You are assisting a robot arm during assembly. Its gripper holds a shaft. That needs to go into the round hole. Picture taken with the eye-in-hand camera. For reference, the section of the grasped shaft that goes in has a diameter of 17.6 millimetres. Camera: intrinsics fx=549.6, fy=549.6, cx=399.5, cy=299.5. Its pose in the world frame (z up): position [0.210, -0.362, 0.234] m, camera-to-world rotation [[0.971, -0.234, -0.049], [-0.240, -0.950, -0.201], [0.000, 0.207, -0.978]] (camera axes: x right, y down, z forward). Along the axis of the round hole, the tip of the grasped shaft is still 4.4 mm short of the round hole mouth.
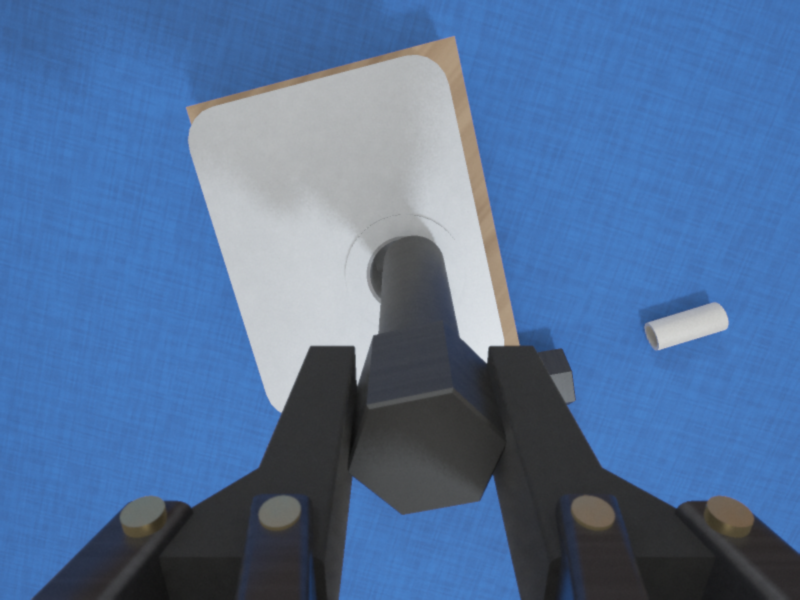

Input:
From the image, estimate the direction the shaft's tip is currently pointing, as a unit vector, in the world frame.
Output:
[0.05, 0.22, -0.97]

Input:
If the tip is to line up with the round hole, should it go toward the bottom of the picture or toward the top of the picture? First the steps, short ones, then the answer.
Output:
Tip at x=413, y=262, round hole at x=405, y=274
Gap along the axis ≈ 4.4 mm
Pushed straight in, it lands at x=413, y=260
Its miss has a component of 14.7 px toward the top of the picture
Scale that way ≈ 3.29 px/mm
Offset = 14.7 / 3.29 = 4.5 mm
So: Down

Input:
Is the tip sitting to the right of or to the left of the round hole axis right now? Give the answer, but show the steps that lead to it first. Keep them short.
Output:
Tip at x=413, y=262, round hole at x=405, y=274
Gap along the axis ≈ 4.4 mm
Pushed straight in, it lands at x=413, y=260
Its miss has a component of 8.0 px to the right
Scale that way ≈ 3.32 px/mm
Offset = 8.0 / 3.32 = 2.4 mm
So: Right

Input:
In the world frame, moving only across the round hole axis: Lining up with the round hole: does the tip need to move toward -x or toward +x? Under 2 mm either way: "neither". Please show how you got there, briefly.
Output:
Move to the right ≈ -2.4 mm, along [0.97, -0.24, 0.00]
Move toward the bottom of the picture ≈ 4.5 mm, along [-0.24, -0.97, 0.00]
x: -2.4 × 0.97 + 4.5 × -0.24 = -3.4 mm
So: -x

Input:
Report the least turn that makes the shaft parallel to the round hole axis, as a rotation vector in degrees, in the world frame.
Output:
[-13, 3, 0]

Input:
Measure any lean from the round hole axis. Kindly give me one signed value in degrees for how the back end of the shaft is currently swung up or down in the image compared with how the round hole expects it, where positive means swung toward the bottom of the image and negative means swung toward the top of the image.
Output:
+13°

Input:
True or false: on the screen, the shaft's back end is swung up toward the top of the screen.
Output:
False
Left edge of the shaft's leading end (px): x=390, y=262
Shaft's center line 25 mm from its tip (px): x=416, y=297
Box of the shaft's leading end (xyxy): [390, 240, 436, 283]
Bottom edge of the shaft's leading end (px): x=413, y=283
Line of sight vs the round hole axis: 9 degrees
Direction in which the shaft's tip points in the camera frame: [0.00, -0.42, 0.91]
